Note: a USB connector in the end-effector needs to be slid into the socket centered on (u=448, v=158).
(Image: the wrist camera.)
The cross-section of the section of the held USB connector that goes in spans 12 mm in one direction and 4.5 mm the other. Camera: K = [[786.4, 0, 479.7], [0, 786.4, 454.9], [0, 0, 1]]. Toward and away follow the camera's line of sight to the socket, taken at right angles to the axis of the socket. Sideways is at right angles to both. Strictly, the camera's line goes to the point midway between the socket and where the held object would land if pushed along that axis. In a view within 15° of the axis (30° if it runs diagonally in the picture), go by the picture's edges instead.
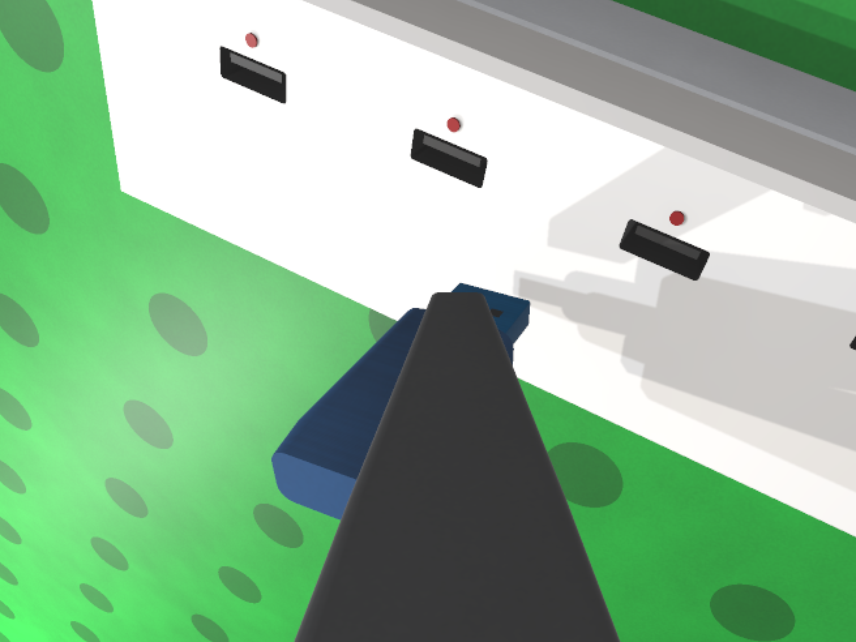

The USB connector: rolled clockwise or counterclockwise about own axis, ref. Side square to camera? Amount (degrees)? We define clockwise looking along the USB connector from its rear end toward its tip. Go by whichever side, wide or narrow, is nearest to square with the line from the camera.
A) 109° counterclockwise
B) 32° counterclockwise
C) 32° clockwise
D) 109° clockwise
B
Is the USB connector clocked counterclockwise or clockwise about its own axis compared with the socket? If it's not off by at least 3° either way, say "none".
counterclockwise
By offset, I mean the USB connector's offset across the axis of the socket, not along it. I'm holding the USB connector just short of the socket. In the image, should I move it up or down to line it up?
up
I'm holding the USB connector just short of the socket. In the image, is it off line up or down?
down
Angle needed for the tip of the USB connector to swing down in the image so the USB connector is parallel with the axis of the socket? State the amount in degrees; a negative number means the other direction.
0
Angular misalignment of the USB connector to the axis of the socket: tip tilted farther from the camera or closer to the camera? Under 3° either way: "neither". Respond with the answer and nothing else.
neither
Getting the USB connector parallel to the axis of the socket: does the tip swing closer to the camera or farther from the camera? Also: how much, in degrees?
0°
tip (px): (494,303)
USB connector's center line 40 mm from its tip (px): (358,461)
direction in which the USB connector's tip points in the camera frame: [0.42, -0.61, 0.67]
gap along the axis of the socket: 7 mm
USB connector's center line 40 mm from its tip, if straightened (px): (358,461)
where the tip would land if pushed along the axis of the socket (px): (512,282)
